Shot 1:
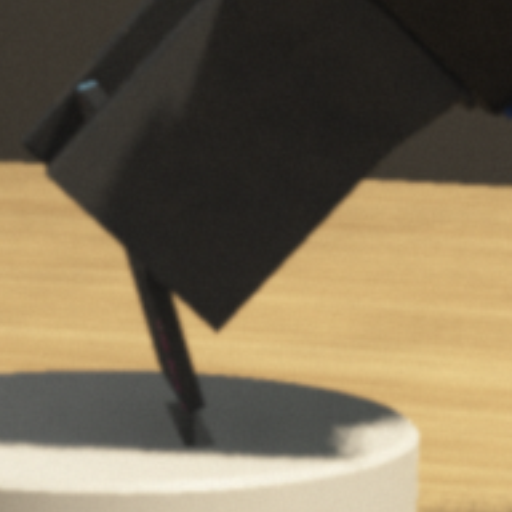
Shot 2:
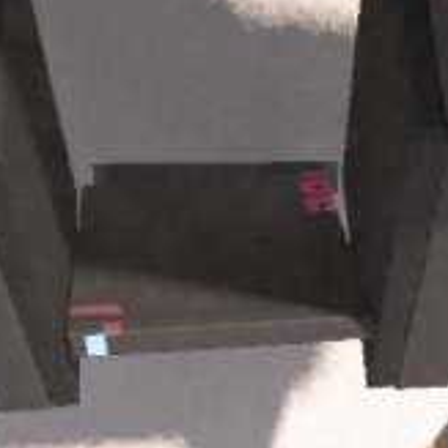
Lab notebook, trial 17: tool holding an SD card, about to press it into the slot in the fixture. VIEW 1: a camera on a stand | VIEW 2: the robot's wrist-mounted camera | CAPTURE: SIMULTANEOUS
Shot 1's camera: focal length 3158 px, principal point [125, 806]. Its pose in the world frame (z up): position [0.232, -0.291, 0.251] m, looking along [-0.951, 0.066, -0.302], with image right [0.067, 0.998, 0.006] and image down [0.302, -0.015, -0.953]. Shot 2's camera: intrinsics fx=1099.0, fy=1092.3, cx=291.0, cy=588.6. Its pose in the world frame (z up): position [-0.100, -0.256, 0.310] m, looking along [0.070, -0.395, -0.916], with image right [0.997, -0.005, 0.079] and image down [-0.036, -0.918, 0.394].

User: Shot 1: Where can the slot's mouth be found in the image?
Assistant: [189, 423]

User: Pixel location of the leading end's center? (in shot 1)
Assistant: [182, 388]

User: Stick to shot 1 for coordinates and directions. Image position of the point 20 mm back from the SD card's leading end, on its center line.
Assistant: [128, 207]

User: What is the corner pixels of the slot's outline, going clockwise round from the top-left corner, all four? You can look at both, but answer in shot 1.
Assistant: [165, 402], [194, 402], [216, 446], [184, 446]

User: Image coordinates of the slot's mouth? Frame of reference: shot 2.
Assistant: [216, 179]

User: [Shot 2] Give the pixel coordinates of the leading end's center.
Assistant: [203, 188]

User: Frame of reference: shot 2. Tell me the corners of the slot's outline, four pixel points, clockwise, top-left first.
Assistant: [92, 163], [338, 161], [337, 194], [94, 197]

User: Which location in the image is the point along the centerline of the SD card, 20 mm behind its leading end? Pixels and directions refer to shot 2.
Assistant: [215, 272]

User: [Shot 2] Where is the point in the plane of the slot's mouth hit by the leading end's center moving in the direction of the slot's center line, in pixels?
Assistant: [203, 186]

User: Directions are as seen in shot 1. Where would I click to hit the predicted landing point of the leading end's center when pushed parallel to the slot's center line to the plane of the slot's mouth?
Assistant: [181, 421]

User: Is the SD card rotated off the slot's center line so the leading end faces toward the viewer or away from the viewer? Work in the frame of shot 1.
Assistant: Away

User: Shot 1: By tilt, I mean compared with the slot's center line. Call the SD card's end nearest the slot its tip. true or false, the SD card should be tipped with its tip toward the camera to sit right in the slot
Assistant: true

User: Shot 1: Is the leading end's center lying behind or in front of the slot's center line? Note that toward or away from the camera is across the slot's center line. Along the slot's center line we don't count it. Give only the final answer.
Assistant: Behind

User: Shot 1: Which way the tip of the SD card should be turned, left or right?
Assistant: It should be turned to the left.

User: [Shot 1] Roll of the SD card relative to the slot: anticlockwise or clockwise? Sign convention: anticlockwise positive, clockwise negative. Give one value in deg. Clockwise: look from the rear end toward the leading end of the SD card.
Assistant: 2

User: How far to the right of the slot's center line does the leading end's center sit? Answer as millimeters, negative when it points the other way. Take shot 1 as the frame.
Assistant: -1

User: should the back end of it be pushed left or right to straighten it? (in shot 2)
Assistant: left

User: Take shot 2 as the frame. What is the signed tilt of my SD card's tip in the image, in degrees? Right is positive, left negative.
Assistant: -2°
